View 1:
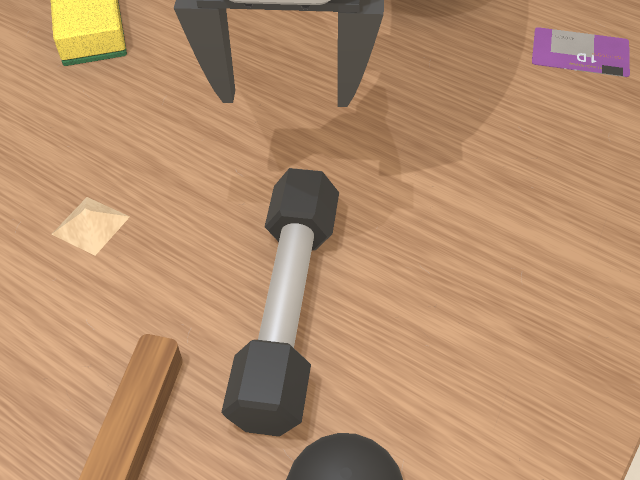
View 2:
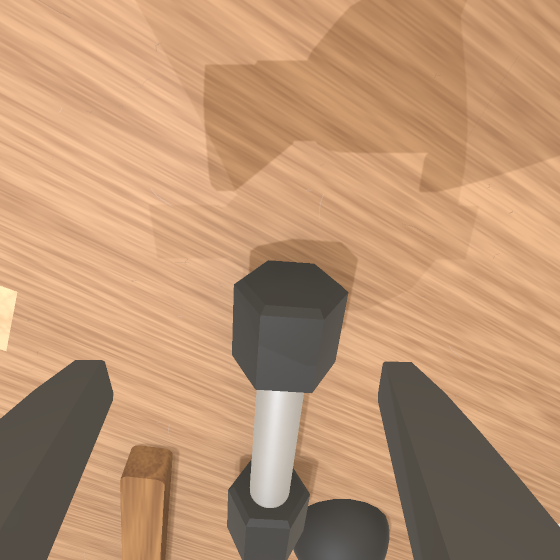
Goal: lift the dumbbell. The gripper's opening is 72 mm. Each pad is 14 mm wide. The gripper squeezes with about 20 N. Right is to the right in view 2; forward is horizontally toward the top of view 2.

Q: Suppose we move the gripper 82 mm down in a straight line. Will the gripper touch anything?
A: No.
